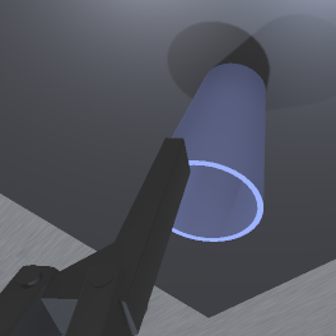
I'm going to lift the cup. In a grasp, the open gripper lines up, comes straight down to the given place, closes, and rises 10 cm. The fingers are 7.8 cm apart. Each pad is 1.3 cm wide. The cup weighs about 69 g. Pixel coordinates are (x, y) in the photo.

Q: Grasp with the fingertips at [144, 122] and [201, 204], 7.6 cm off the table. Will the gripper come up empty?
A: Yes.
